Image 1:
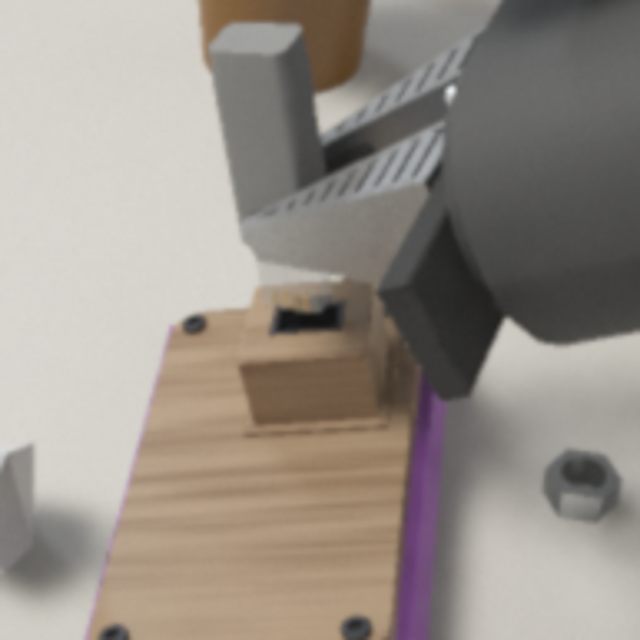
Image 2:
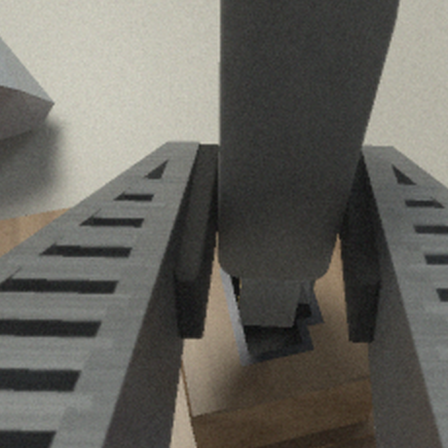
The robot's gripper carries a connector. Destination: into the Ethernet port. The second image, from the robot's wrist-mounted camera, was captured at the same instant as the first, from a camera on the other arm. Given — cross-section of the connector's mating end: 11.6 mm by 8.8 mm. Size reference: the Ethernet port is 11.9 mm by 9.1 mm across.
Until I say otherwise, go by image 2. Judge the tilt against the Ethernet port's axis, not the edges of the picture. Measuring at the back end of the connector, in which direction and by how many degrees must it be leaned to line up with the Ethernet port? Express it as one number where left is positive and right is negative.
+4°

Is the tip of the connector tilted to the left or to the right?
The tip is tilted to the left.

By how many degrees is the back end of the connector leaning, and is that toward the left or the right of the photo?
4°, toward the right.

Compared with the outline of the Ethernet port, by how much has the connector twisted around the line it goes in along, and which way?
Clockwise, 15°.

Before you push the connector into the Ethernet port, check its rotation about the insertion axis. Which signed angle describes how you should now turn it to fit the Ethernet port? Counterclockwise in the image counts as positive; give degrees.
+15°

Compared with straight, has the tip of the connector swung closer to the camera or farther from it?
farther

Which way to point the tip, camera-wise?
Toward the camera.

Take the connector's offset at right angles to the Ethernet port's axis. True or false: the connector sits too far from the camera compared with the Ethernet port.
True

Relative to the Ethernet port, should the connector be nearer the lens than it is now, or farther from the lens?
Nearer

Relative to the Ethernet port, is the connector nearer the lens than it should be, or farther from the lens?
Farther
